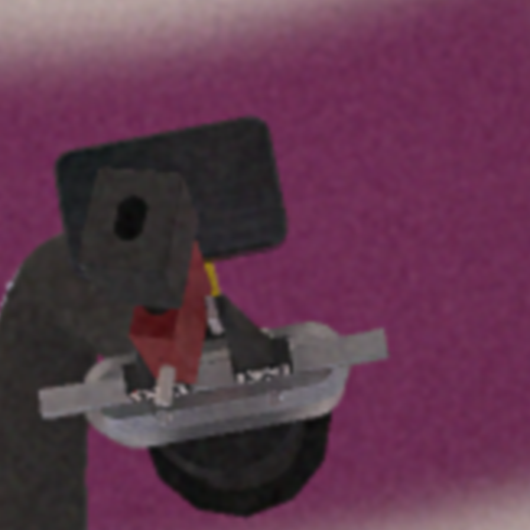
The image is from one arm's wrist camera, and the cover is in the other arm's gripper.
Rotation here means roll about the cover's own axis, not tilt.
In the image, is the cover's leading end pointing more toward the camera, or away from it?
toward
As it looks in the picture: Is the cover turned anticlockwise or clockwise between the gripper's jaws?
clockwise
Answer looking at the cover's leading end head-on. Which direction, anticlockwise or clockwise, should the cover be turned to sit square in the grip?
anticlockwise
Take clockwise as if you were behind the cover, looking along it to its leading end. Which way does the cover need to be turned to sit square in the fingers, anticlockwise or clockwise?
clockwise
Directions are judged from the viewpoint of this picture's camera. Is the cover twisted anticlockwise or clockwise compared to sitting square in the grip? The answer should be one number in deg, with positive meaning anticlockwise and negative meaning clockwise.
-18
